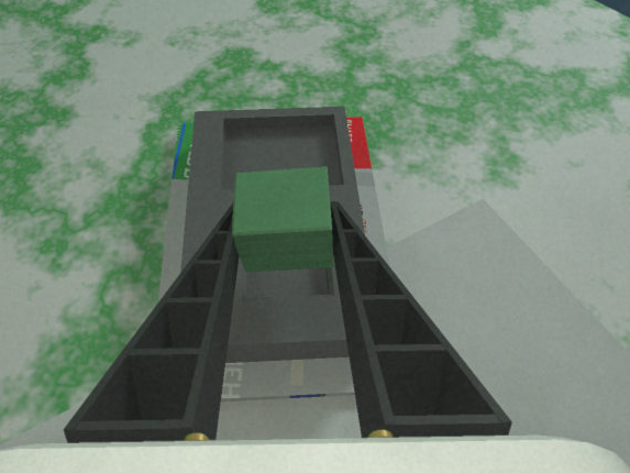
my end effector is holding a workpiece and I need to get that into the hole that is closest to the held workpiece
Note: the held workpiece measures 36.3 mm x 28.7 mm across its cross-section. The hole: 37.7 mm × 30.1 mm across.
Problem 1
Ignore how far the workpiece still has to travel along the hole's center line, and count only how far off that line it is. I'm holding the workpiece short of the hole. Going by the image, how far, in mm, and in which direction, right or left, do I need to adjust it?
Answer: 1.2 mm, left
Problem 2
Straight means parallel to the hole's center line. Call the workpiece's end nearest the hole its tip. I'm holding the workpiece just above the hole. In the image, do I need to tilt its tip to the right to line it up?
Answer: No
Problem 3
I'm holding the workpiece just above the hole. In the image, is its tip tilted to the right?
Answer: Yes
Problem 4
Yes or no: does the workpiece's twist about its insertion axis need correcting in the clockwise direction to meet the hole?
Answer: No
